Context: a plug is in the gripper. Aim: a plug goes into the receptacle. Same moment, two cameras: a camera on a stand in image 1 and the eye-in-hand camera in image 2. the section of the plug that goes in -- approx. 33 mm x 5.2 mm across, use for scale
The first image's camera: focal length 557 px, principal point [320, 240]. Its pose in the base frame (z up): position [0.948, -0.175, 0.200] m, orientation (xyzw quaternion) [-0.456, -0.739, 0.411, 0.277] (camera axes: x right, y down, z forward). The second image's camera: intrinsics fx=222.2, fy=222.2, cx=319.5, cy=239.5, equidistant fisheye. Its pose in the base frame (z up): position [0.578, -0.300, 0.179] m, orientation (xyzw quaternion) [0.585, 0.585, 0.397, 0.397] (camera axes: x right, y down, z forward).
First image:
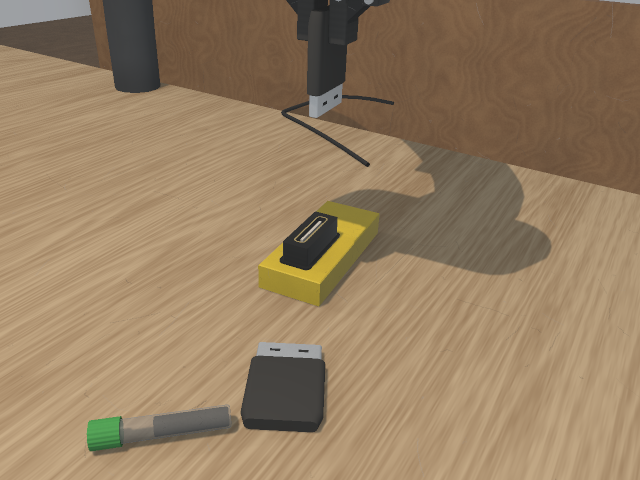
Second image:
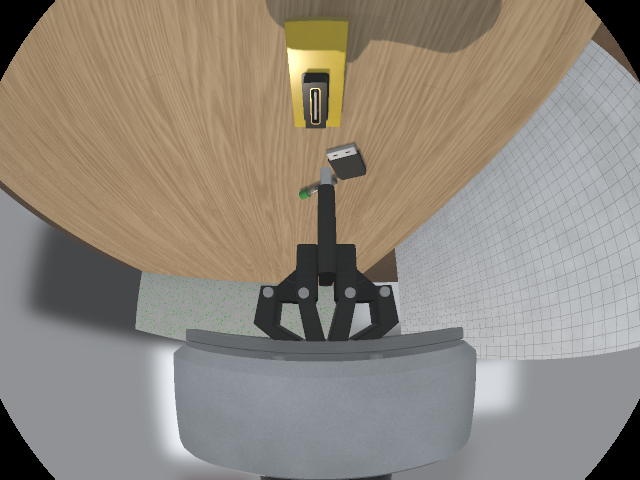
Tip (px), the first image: [325, 109]
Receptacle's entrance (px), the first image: [311, 229]
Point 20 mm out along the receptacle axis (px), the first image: [312, 199]
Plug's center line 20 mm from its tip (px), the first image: [327, 71]
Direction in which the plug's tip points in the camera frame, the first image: [-0.03, 0.86, 0.51]
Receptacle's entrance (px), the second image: [315, 107]
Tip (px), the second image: [325, 186]
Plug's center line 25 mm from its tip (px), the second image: [325, 227]
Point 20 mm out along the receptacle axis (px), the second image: [315, 122]
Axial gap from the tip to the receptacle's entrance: 0.0763 m
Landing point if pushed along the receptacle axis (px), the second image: [323, 106]
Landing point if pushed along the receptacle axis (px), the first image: [320, 231]
